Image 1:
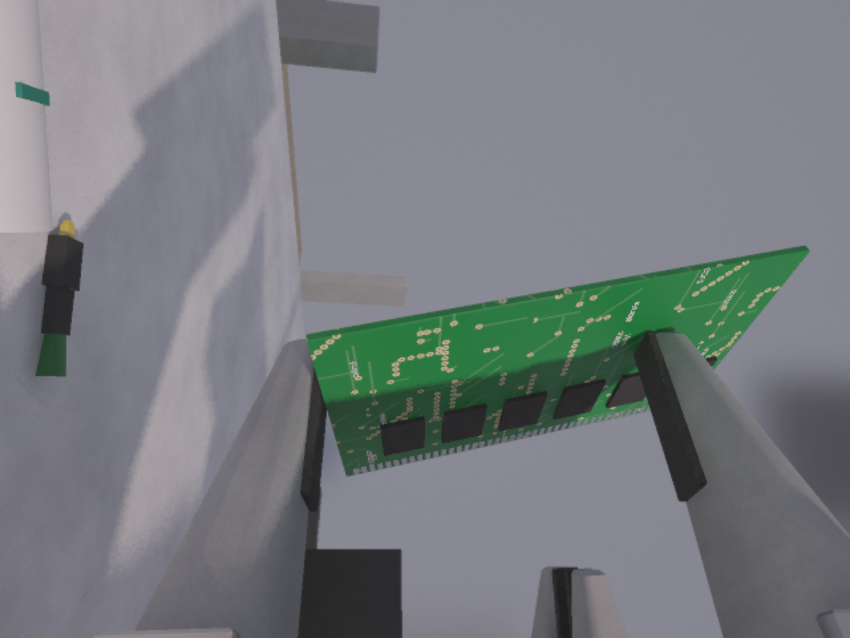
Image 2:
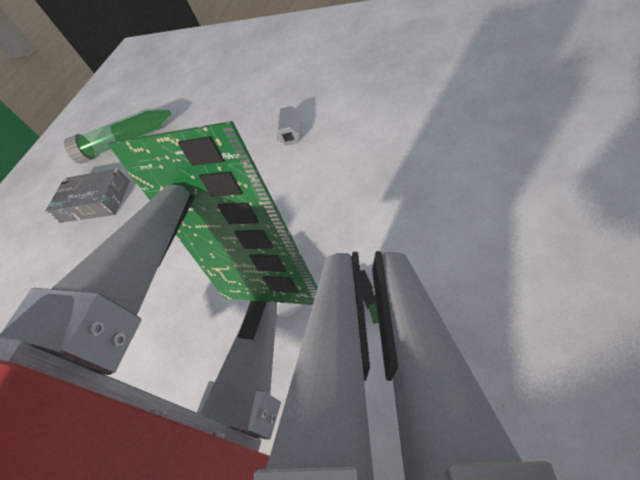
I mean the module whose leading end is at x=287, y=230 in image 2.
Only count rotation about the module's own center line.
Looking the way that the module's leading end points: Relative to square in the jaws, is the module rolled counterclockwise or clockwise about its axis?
Counterclockwise

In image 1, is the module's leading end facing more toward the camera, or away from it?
Away
